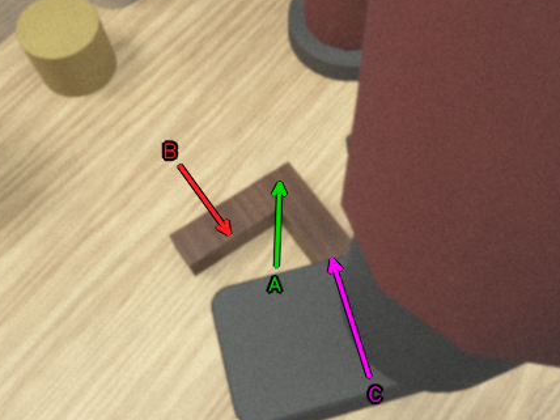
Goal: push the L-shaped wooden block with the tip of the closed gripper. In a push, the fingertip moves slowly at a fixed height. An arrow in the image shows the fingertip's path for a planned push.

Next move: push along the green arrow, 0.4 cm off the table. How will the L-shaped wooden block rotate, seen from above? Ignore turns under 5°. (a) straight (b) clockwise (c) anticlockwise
b
